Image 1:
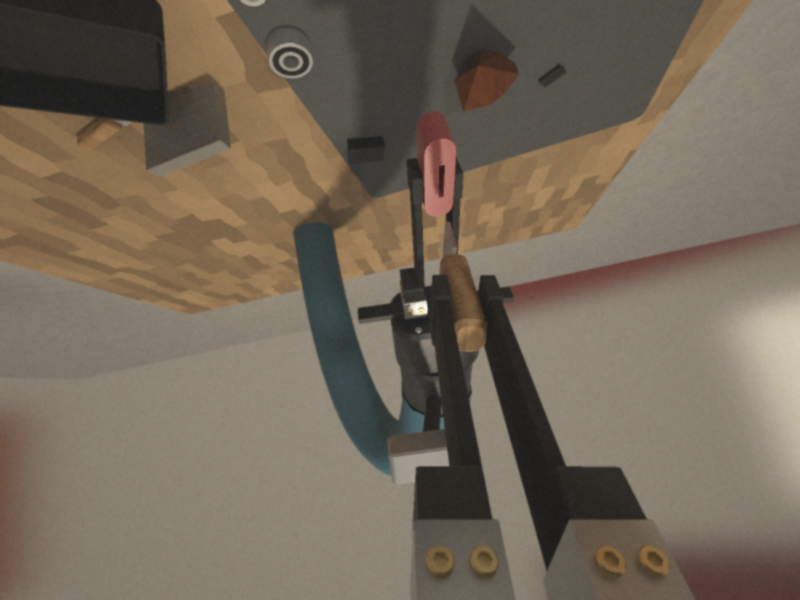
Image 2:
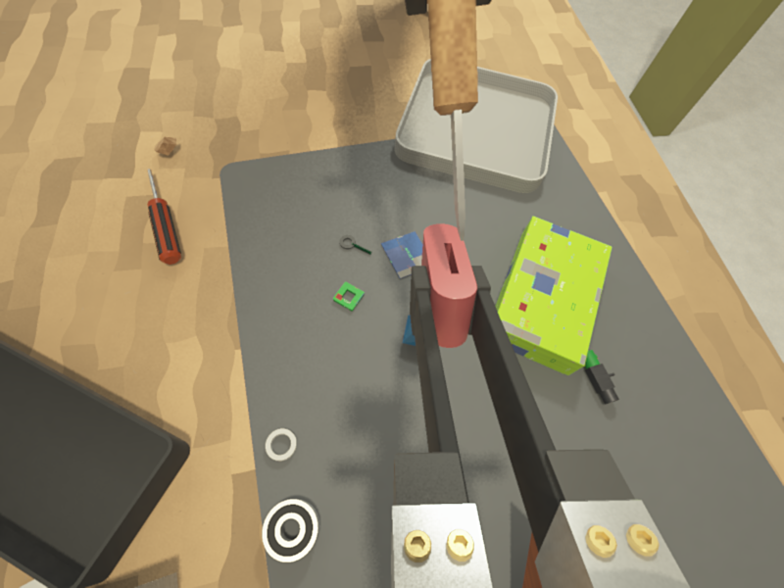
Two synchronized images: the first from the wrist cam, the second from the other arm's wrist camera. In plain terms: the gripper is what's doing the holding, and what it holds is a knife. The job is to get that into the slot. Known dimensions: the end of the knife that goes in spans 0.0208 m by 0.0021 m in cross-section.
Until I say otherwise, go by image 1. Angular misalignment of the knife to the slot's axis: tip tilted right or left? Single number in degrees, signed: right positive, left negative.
1
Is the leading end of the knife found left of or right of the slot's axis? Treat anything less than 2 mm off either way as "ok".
Left
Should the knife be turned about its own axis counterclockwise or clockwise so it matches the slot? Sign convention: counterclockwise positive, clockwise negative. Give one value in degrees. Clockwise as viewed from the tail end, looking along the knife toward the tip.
6
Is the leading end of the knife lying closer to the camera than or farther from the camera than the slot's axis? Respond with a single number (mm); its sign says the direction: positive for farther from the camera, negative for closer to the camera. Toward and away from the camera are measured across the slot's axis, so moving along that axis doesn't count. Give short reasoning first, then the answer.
Image 1: tip at [445, 234], slot at [441, 181]
Image 2: tip at [460, 235], slot at [451, 257]
Let g be the gap along the axis, d the offset away from image 1's camera, and s the offset to the right in image 1
s ≈ -6.4 mm
In image 1 it looks 27.7 mm out along the axis: 0.64 g + 0.77 d + 0.02 s = 27.7
In image 2 it looks 7.6 mm out along the axis: 0.82 g - 0.51 d + 0.25 s = 7.6
Solving: g = 22.2 mm, d = 17.7 mm
Answer: 17.7
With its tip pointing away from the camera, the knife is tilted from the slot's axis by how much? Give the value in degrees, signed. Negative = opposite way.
22
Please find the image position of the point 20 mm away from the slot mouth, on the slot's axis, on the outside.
[448, 205]
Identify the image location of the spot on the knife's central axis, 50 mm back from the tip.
[455, 279]
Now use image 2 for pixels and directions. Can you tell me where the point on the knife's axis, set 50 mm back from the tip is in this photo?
[453, 69]
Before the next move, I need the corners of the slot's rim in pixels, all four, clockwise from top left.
[443, 242], [451, 242], [459, 274], [451, 274]
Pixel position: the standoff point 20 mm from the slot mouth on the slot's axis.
[457, 214]
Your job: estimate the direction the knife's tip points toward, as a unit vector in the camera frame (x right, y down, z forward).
[0.10, 0.94, 0.33]
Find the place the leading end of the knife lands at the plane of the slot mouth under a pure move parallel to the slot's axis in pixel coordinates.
[453, 286]
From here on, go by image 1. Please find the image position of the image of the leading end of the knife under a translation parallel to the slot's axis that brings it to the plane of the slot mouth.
[437, 207]
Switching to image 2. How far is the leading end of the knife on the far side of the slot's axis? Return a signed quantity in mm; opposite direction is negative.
-18.6
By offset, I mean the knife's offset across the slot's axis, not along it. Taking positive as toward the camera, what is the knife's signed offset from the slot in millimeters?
+18.6 mm
